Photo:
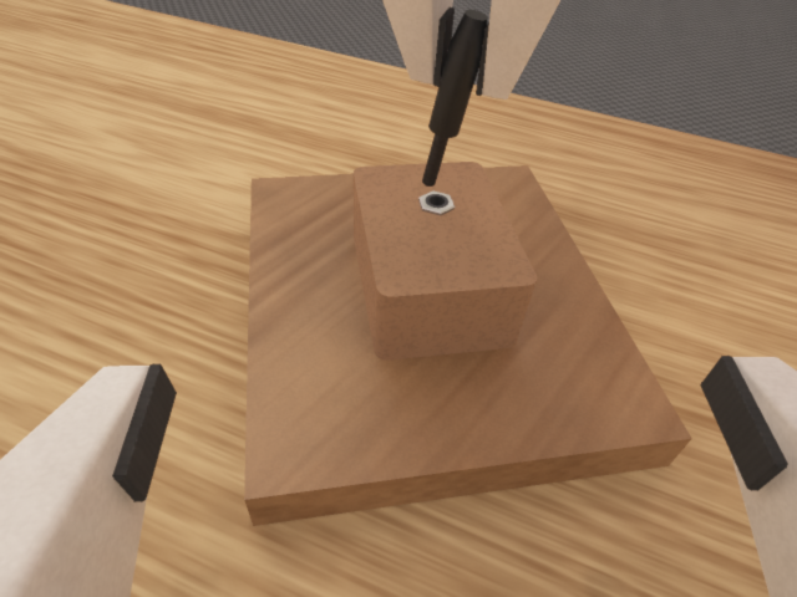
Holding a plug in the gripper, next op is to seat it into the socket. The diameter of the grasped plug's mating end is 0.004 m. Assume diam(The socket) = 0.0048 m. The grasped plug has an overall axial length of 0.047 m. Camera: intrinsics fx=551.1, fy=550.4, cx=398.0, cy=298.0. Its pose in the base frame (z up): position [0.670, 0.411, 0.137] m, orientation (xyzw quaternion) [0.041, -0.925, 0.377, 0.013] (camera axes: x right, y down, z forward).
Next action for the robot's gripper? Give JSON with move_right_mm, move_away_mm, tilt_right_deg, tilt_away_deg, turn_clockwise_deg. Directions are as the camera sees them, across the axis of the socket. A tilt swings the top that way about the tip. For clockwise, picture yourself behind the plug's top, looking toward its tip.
{"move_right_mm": 3.1, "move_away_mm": -0.5, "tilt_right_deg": -8, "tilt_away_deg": 1, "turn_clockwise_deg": 0}
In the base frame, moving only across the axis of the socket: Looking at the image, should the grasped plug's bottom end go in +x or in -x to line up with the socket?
-x
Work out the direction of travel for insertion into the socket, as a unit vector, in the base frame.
[0.00, 0.00, -1.00]
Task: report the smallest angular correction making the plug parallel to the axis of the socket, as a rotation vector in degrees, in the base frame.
[2, 8, 0]
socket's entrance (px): (436, 200)
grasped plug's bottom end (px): (428, 183)
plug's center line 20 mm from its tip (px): (445, 122)
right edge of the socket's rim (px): (445, 201)
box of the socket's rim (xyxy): [428, 196, 445, 205]
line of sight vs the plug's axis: 55°
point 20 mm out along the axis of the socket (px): (444, 139)
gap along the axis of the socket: 5.2 mm
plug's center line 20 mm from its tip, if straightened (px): (435, 119)
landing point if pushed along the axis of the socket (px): (426, 198)
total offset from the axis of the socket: 3.2 mm
